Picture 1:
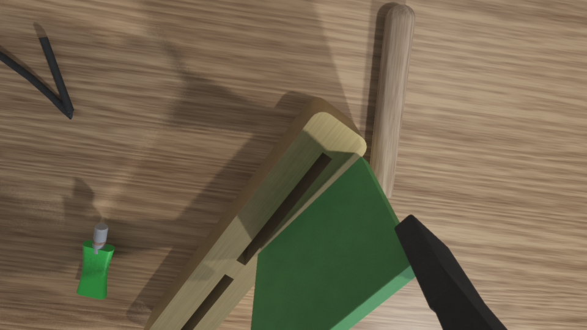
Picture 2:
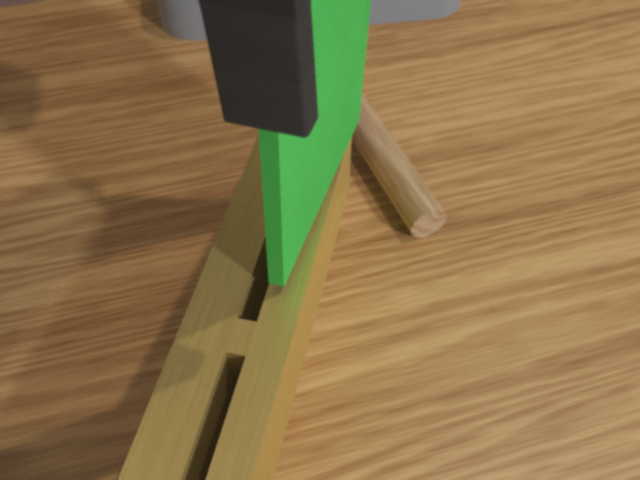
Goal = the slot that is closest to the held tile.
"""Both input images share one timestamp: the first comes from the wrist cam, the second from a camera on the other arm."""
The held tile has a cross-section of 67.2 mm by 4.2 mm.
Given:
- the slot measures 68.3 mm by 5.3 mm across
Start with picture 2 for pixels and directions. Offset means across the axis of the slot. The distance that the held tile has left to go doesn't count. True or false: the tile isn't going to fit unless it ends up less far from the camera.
True
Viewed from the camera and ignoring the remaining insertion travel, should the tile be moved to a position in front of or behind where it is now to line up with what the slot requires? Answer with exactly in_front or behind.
in_front
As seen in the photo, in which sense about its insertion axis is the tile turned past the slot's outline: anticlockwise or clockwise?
clockwise
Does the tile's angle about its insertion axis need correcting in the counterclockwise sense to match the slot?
Yes.
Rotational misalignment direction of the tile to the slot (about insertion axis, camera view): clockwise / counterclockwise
clockwise
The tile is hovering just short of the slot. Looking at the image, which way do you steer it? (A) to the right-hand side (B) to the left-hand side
B
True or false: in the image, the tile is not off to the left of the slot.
True
